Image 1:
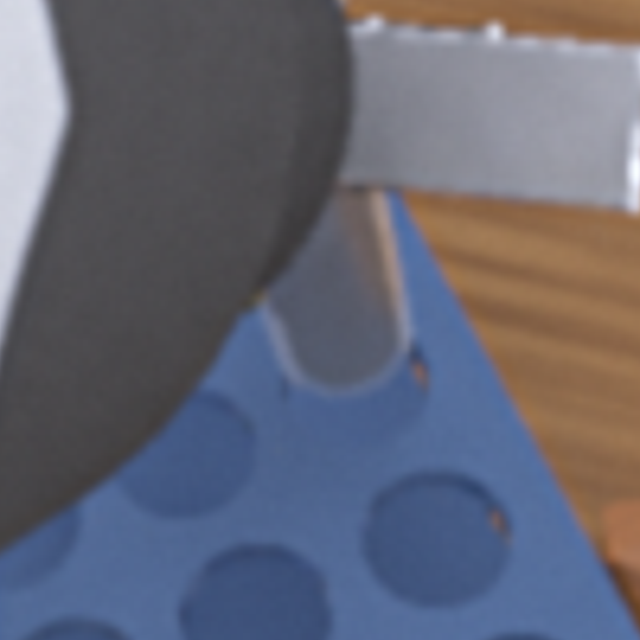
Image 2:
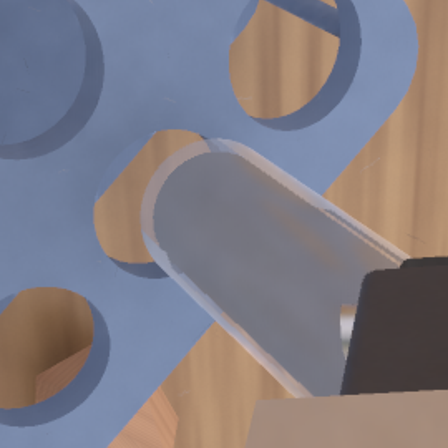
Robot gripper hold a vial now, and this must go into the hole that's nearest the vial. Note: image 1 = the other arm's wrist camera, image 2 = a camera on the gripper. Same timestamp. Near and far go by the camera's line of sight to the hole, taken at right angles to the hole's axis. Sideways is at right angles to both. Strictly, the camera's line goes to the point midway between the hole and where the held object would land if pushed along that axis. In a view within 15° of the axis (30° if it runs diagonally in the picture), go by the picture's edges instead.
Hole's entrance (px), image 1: (357, 381)
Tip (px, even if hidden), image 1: (343, 337)
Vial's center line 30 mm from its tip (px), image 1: (322, 262)
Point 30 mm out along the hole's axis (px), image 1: (354, 300)
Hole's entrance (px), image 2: (167, 206)
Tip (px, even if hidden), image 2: (209, 211)
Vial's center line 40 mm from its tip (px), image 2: (316, 298)
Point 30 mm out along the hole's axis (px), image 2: (253, 274)
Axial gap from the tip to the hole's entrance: 11.7 mm
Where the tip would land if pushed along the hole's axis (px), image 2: (177, 187)
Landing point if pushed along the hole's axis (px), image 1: (344, 367)
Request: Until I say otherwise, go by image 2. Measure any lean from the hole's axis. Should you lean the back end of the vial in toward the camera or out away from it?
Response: away
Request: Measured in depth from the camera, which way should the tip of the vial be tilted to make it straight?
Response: Toward the camera
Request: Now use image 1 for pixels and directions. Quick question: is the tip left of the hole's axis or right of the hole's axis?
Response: Left
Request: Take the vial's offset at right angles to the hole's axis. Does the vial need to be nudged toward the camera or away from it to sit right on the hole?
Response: Toward it
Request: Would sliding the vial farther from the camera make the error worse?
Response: Yes
